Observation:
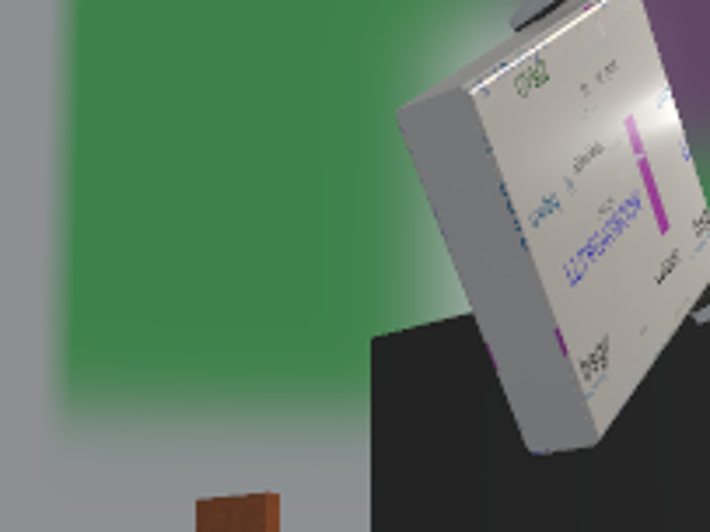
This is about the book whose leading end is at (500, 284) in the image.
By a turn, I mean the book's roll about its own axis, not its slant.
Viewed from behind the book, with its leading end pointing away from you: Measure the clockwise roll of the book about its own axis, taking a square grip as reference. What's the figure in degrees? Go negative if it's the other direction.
-13
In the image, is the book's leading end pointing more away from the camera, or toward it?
Toward
